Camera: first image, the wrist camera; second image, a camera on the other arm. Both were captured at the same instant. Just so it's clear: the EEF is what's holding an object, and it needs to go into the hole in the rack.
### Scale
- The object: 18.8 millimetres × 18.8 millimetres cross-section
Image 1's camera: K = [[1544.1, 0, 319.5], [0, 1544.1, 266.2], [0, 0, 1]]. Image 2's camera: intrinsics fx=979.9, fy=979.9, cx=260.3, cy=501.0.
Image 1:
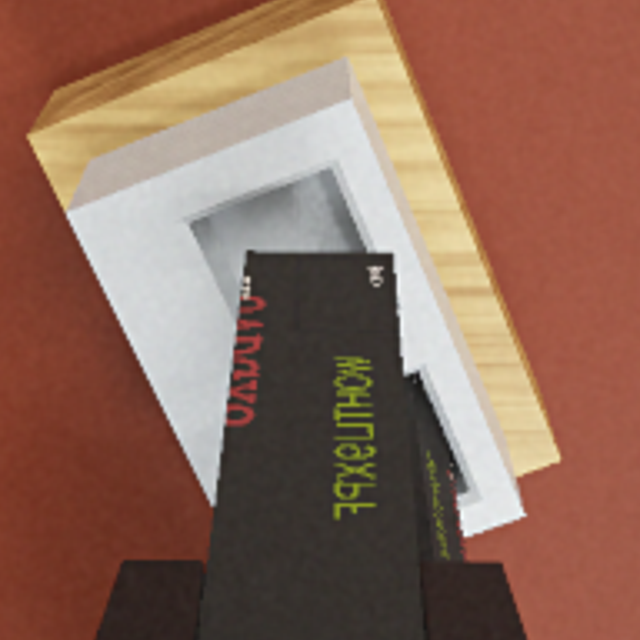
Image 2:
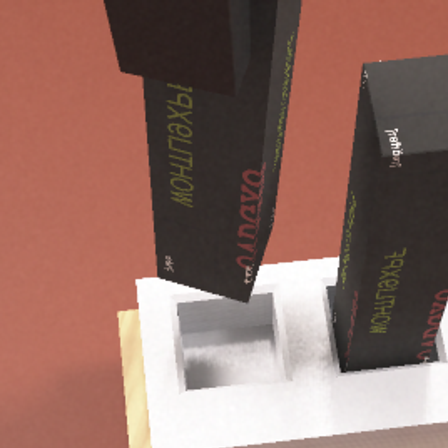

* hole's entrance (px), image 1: (289, 265)
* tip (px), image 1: (319, 316)
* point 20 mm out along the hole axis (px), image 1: (286, 320)
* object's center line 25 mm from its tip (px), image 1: (317, 416)
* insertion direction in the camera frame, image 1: [0.00, -0.37, 0.93]
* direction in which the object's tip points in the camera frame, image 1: [0.01, -0.43, 0.90]
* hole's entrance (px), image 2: (229, 337)
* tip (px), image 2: (216, 252)
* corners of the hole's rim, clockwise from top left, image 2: (175, 299), (273, 288), (285, 376), (185, 388)
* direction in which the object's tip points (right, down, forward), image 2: [-0.06, 0.30, 0.95]
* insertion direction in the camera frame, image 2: [0.01, 0.33, 0.94]
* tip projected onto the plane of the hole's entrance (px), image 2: (221, 317)
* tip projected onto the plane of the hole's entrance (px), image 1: (319, 245)
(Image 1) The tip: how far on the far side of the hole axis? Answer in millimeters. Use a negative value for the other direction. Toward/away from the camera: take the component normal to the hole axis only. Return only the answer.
-3.3
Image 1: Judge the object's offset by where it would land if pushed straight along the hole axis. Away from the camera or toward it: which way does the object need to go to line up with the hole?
away
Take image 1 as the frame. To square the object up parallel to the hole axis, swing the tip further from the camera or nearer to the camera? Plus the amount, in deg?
further, 4°
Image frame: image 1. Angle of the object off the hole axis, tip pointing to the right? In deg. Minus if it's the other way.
1
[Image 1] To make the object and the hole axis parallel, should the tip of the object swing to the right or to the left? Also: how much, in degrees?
left, 1°
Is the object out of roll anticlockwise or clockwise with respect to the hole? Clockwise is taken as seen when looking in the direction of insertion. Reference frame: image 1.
clockwise
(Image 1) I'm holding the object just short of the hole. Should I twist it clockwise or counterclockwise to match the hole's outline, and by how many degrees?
Counterclockwise, 23 degrees.
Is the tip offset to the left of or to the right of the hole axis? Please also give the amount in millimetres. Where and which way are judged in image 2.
left, 1.4 mm
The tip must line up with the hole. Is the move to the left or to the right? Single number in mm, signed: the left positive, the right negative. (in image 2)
-1.4
